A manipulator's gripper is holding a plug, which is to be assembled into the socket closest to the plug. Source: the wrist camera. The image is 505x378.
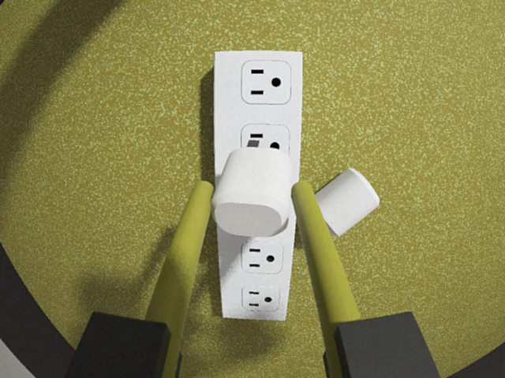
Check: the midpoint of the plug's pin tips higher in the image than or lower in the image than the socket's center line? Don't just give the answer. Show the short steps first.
Tip at (263, 150), socket at (265, 146)
Gap along the axis ≈ 5.3 mm
Pushed straight in, it lands at (263, 148)
Its miss has a component of 2.3 px down in the image
Scale that way ≈ 1.64 px/mm
Offset = 2.3 / 1.64 = 1.4 mm
Answer: lower
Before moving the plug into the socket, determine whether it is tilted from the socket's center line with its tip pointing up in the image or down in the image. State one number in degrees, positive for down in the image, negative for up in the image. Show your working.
Tip at (263, 150)
50 mm back along its center line: (249, 216)
If it were straight, that would be at (260, 168)
The difference has a component of 52.5 px down in the image
At about 2.3 px/mm, that's 52.5 / 2.3 = 22.8 mm
Its back end leans asin(22.8 / 50) = 27° that way, so its tip points up in the image
Answer: -27
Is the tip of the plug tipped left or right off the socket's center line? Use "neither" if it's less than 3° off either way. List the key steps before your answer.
Tip at (263, 150)
50 mm back along its center line: (249, 216)
If it were straight, that would be at (260, 168)
The difference has a component of 11.9 px left
At about 2.42 px/mm, that's 11.9 / 2.42 = 4.9 mm
Its back end leans asin(4.9 / 50) = 6° that way, so its tip points right
Answer: right
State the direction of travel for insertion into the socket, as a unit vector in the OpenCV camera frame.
[0.07, -0.29, 0.95]
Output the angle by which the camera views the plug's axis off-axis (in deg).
36°
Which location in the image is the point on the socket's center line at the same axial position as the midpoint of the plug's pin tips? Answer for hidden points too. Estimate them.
(264, 147)
